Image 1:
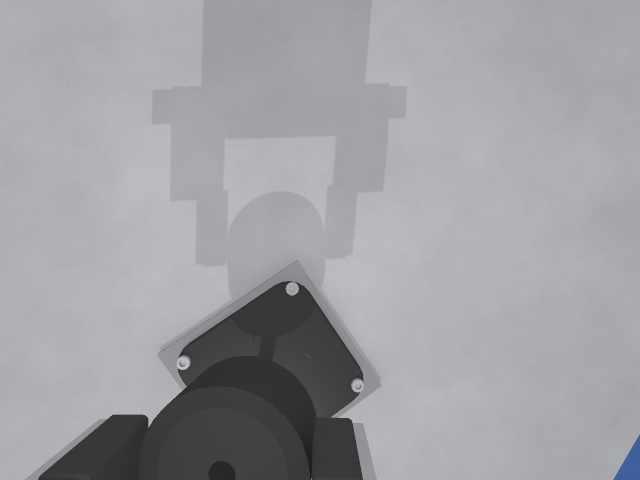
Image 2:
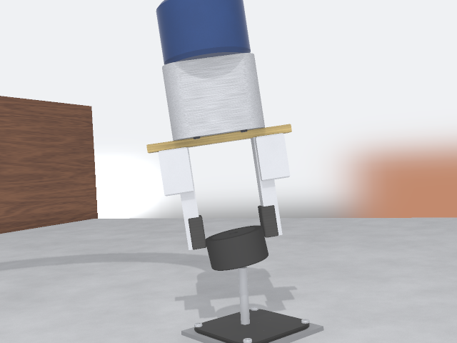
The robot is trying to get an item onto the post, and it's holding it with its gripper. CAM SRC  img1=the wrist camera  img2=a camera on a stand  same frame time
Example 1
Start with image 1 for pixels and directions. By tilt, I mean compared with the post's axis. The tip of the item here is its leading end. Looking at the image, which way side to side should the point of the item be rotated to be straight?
Left
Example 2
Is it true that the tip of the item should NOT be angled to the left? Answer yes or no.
no
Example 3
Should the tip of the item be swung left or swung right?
It should be swung left.
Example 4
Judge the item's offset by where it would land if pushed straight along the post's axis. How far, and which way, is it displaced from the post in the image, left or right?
1.3 mm left
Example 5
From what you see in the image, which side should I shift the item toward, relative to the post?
The right
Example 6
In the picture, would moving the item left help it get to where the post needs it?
No
